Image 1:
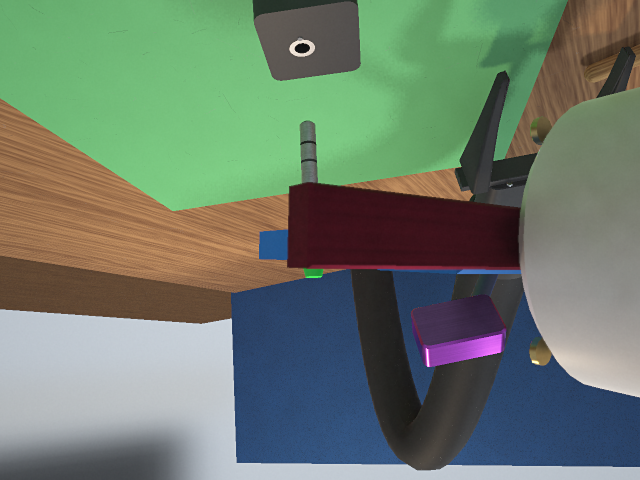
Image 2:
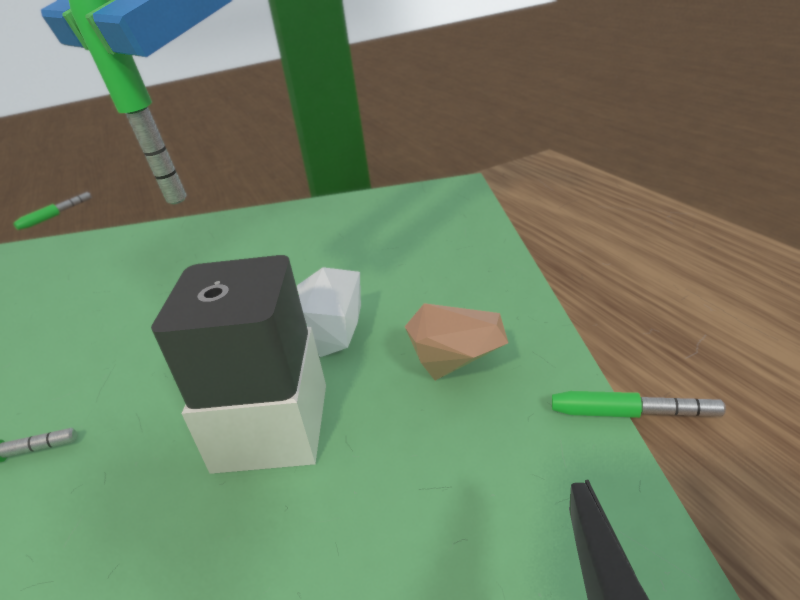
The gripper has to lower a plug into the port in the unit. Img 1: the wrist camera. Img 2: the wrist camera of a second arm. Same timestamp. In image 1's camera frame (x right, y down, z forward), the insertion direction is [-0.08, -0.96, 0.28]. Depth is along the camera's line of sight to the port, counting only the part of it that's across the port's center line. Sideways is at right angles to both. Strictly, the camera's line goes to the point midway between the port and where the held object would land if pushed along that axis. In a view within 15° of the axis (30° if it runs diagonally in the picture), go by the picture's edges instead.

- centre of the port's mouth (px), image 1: (302, 48)
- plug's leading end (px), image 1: (307, 123)
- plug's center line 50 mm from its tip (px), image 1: (312, 244)
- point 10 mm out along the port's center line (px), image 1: (304, 68)
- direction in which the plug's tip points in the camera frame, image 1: [-0.04, -0.98, 0.21]
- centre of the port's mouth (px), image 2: (213, 292)
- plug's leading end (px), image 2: (177, 200)
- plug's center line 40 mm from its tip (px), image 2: (118, 70)
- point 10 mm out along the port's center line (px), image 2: (204, 268)
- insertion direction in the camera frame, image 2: [0.11, 0.82, 0.56]
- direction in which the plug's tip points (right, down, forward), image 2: [0.16, 0.78, 0.61]
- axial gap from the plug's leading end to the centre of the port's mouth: 35 mm
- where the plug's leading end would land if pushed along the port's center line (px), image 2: (211, 293)
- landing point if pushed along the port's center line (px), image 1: (300, 48)
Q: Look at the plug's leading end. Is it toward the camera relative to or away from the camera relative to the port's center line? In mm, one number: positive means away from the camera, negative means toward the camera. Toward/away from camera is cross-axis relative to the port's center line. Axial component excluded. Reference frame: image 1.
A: 0
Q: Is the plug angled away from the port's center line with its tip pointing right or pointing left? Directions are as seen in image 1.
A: right
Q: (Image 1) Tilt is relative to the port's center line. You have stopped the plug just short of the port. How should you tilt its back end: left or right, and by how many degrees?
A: Right, 2°
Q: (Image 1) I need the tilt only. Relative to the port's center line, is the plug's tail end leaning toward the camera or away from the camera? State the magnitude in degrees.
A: away, 4 degrees
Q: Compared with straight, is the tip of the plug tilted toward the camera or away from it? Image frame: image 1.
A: The tip is tilted 4° toward the camera.
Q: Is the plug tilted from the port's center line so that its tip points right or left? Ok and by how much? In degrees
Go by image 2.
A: right, 4 degrees
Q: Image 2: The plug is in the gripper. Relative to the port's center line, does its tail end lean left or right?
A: left
